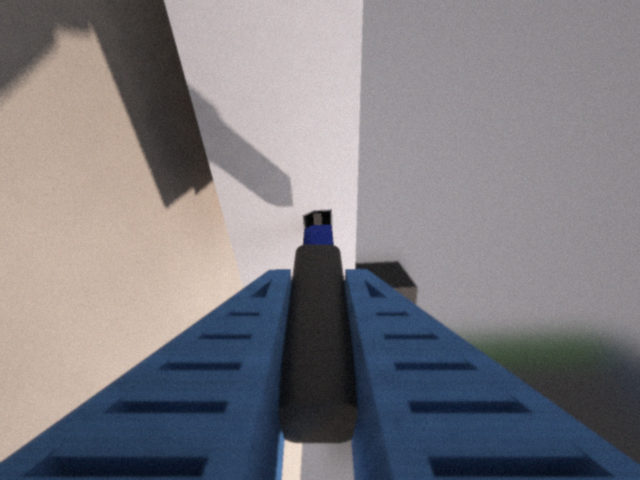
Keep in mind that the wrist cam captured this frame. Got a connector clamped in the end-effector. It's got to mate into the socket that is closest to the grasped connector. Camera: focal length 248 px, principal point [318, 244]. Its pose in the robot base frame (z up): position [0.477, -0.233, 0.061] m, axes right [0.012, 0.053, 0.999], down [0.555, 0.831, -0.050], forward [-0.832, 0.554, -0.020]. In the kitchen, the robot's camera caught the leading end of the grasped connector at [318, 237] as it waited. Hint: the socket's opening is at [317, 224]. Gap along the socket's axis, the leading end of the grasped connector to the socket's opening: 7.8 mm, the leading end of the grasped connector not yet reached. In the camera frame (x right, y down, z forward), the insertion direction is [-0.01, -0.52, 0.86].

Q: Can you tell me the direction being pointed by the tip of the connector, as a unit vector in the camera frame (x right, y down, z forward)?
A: [0.00, -0.56, 0.83]
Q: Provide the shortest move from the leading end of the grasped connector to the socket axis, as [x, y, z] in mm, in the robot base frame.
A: [0.0, 0.1, 0.0]
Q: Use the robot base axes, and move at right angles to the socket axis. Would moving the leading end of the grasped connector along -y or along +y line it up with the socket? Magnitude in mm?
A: 0.1 mm +y
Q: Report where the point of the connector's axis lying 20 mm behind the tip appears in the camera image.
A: [318, 290]
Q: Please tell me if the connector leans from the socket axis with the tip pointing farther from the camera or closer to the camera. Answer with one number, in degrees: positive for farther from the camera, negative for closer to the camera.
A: -3
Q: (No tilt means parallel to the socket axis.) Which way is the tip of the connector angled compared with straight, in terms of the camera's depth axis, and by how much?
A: Toward the camera, 3°
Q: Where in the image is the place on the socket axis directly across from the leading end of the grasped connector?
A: [318, 237]
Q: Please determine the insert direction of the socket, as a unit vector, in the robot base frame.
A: [-1.00, 0.04, 0.00]
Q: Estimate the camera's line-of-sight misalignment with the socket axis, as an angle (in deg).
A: 27
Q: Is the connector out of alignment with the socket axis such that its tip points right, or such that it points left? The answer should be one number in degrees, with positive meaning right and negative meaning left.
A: +1
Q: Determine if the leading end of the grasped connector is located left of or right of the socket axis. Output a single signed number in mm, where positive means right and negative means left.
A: 0.0
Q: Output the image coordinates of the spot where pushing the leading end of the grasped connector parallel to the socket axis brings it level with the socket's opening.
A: [317, 224]
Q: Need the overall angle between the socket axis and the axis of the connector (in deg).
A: 3
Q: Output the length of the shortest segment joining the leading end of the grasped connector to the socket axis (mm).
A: 0.1
